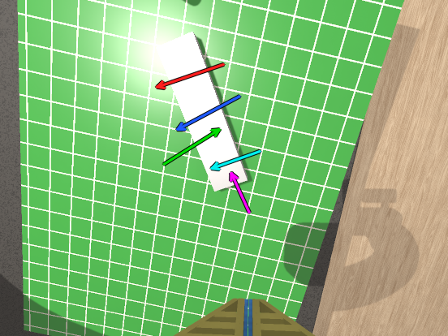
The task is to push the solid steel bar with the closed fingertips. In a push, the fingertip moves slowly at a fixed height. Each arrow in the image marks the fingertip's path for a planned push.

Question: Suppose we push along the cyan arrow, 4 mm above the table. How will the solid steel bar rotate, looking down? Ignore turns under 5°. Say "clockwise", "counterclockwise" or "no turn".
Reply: clockwise
